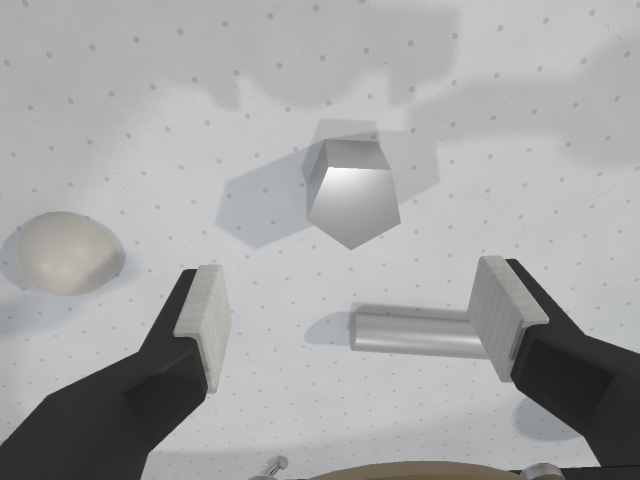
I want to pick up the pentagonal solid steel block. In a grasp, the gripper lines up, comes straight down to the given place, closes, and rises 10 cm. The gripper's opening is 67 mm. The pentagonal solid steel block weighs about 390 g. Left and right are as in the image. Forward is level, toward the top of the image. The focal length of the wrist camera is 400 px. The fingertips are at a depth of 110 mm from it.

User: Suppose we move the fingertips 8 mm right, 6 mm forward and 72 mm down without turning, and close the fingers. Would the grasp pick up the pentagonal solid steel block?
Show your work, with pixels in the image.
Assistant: Open fingertips: (272, 171) and (431, 167)
Their height above the table: 42 mm
Way in: clear.
Between the pads: nothing. They close 3 mm short of it.
Answer: No.

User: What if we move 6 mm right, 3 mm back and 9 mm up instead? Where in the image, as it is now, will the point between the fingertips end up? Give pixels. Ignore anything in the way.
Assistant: (376, 322)

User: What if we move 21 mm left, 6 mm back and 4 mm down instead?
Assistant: (276, 300)

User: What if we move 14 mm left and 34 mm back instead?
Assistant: (302, 375)

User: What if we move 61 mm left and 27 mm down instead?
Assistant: (155, 241)

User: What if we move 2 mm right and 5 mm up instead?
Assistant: (358, 301)

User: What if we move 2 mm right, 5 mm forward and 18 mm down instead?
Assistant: (352, 240)

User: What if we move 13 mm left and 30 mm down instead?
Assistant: (304, 234)
